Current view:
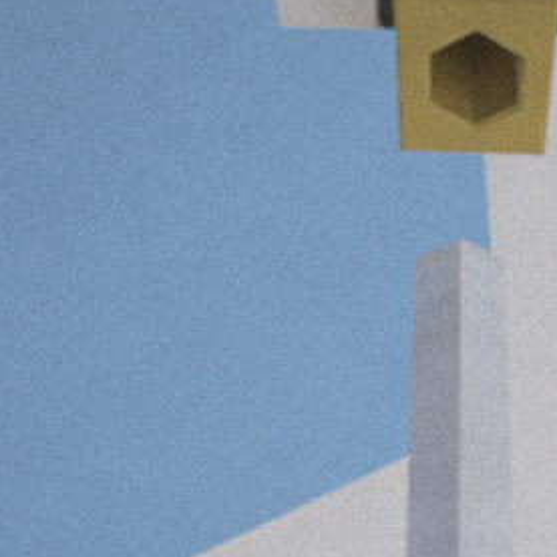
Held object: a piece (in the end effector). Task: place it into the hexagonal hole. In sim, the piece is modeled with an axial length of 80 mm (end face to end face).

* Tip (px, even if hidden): (460,274)
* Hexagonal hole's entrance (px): (474,82)
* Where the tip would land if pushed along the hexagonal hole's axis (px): (460,134)
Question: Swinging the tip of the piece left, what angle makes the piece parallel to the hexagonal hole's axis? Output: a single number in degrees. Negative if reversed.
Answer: 0
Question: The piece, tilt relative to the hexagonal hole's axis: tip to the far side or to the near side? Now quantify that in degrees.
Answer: 0°
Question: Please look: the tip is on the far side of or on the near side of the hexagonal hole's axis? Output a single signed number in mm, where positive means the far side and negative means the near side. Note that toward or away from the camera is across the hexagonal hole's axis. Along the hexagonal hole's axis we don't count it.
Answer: 5
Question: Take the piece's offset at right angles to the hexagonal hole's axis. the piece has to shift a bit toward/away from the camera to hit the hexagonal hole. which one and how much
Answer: toward, 5 mm
